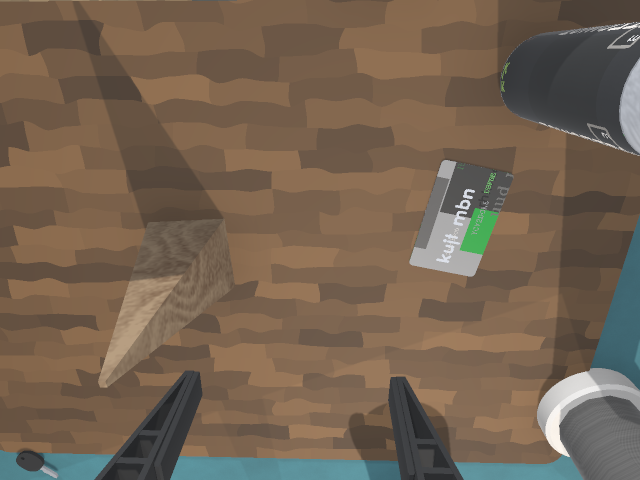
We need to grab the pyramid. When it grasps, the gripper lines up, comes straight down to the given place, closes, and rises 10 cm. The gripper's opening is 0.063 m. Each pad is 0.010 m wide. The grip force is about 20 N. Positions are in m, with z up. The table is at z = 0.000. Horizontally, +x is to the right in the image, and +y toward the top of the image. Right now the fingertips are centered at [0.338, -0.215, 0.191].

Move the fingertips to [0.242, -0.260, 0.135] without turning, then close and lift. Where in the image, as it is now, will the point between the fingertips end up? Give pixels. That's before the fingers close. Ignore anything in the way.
[115, 371]

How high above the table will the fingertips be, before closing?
0.135 m

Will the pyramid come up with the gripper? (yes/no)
yes

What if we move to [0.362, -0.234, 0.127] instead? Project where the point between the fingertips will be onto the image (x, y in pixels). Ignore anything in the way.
[354, 322]

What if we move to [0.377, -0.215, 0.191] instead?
[411, 387]
